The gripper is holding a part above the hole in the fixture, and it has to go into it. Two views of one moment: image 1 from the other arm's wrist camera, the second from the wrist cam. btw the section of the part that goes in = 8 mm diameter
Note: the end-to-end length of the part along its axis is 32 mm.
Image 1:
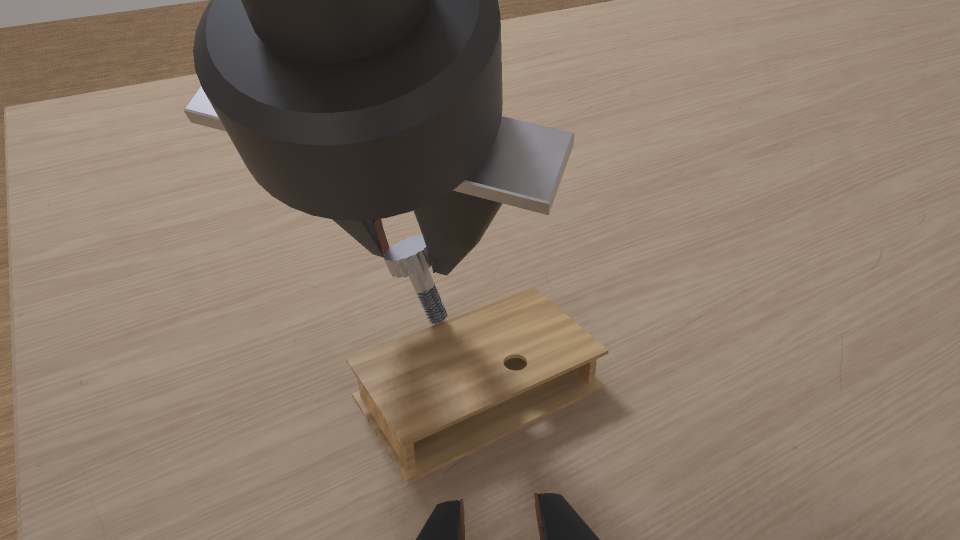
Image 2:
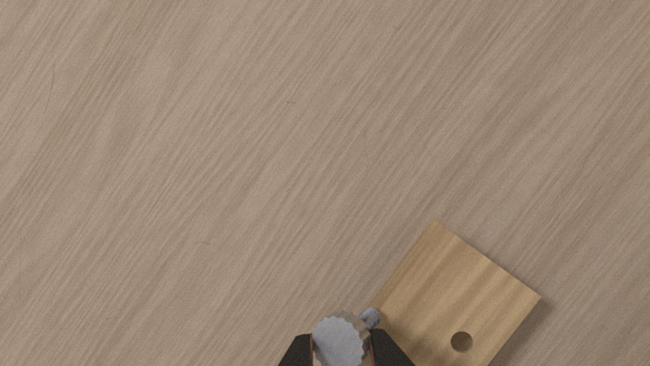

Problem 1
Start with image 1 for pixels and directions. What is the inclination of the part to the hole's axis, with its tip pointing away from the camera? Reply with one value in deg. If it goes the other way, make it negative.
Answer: -8

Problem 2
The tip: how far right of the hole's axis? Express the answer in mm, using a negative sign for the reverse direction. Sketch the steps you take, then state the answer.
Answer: Tip at (438, 318), hole at (515, 362)
Gap along the axis ≈ 2.8 mm
Pushed straight in, it lands at (438, 324)
Its miss has a component of 75.4 px left
Scale that way ≈ 2.69 px/mm
Offset = 75.4 / 2.69 = 28.0 mm
=> -28.0

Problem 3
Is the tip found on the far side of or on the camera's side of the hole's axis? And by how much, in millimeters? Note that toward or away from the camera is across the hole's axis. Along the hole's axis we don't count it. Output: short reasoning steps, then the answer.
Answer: Image 1: tip at (438, 318), hole at (515, 362)
Image 2: tip at (371, 317), hole at (461, 342)
Let g be the gap along the axis, d the offset away from image 1's camera, and s the offset to the right in image 1
s ≈ -28.1 mm
In image 1 it looks 15.7 mm out along the axis: 0.74 g + 0.67 d + 0.05 s = 15.7
In image 2 it looks -20.9 mm out along the axis: 0.38 g - 0.92 d + 0.04 s = -20.9
Solving: g = 2.7 mm, d = 22.6 mm
=> far side, 22.6 mm

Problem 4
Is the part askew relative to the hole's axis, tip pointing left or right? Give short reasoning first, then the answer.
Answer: Tip at (438, 318)
30 mm back along its center line: (409, 251)
If it were straight, that would be at (434, 253)
The difference has a component of 25.9 px left
At about 2.76 px/mm, that's 25.9 / 2.76 = 9.4 mm
Its tail end leans asin(9.4 / 30) = 18° that way, so its tip points right
=> right
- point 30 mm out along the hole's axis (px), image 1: (516, 294)
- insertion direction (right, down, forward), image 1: [0.02, 0.83, 0.55]
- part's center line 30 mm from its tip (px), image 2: (339, 343)
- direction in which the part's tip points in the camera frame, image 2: [0.46, -0.01, 0.89]
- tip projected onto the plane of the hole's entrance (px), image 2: (371, 315)

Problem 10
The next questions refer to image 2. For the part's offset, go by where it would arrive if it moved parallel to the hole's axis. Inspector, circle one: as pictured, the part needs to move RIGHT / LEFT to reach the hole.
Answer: Right

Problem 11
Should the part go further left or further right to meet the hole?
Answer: right

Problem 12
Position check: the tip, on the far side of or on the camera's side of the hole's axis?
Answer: camera's side

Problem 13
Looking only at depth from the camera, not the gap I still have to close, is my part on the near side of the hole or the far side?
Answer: It's on the near side.
